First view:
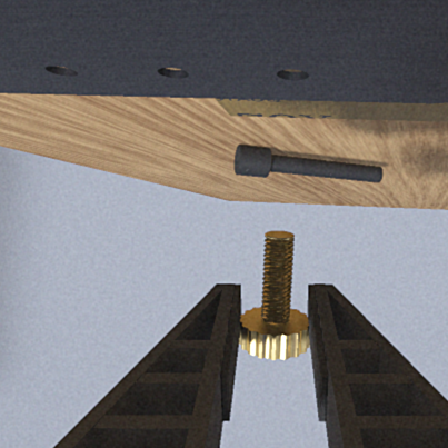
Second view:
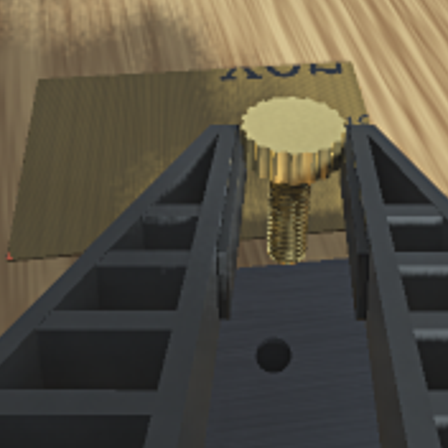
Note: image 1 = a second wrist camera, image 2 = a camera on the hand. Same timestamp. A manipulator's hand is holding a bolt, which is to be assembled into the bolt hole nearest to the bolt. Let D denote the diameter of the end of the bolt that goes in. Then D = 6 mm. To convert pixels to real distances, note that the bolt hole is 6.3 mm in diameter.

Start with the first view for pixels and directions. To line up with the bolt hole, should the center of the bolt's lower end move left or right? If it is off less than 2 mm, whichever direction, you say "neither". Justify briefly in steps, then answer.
Tip at (279, 234), bolt hole at (292, 75)
Gap along the axis ≈ 30.6 mm
Pushed straight in, it lands at (289, 77)
Its miss has a component of 2.9 px left
Scale that way ≈ 5.18 px/mm
Offset = 2.9 / 5.18 = 0.6 mm
Final answer: neither
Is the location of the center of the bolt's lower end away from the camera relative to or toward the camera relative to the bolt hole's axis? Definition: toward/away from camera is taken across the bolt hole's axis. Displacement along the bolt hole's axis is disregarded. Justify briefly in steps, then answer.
The first view: tip at (279, 234), bolt hole at (292, 75)
The second view: tip at (286, 251), bolt hole at (273, 354)
Let g be the gap along the axis, d the offset away from the first view's camera, and s the offset to the right in the first view
s ≈ -0.6 mm
In the first view it looks 29.4 mm out along the axis: 0.95 g + 0.32 d = 29.4
In the second view it looks 14.1 mm out along the axis: 0.42 g + 0.9 d - 0.08 s = 14.1
Solving: g = 30.5 mm, d = 1.4 mm
Final answer: Away
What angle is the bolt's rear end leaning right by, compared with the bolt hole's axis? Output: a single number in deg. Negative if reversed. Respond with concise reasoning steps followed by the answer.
Tip at (279, 234)
20 mm back along its center line: (274, 330)
If it were straight, that would be at (273, 339)
The difference has a component of 1.2 px right
At about 5.14 px/mm, that's 1.2 / 5.14 = 0.2 mm
Its rear end leans asin(0.2 / 20) = 1° that way, so its tip points left
Final answer: 1
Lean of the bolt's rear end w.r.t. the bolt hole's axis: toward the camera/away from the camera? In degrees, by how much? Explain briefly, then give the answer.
If it were straight, the bolt would be seen about 89° from end-on
It's seen about 105° from end-on
Its rear end leans 105 - 89 = 16° away from the camera, so its tip points toward the camera
Final answer: 16 deg away
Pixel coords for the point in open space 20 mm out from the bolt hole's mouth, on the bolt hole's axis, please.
(286, 178)
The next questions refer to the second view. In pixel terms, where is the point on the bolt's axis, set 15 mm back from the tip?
(291, 168)
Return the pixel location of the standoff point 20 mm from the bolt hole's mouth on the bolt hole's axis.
(279, 296)
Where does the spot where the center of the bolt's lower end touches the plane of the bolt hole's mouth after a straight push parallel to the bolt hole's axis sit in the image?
(276, 347)
